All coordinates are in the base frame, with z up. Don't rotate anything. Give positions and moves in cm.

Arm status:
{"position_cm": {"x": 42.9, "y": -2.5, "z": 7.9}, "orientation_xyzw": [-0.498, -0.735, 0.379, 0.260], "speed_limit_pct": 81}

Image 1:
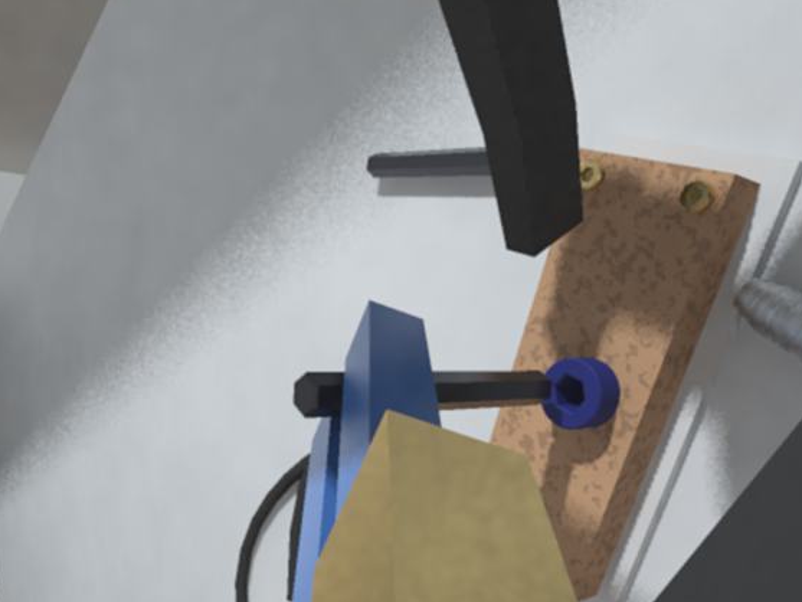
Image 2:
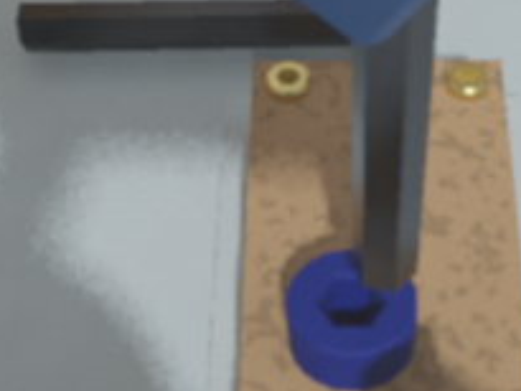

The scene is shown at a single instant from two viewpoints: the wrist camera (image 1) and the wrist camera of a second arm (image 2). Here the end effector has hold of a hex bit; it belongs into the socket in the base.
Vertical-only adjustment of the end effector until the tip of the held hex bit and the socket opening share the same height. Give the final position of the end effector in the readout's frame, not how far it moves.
{"x": 42.9, "y": -2.5, "z": 7.3}
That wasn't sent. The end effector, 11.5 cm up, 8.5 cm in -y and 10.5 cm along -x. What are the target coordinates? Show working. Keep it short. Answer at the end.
Now at {"x": 42.9, "y": -2.5, "z": 7.9}
Move by {"x": -10.5, "y": -8.5, "z": 11.5}
x: 42.9 - 10.5 = 32.4
y: -2.5 - 8.5 = -11.0
z: 7.9 + 11.5 = 19.4
Answer: {"x": 32.4, "y": -11.0, "z": 19.4}
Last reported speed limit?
81%
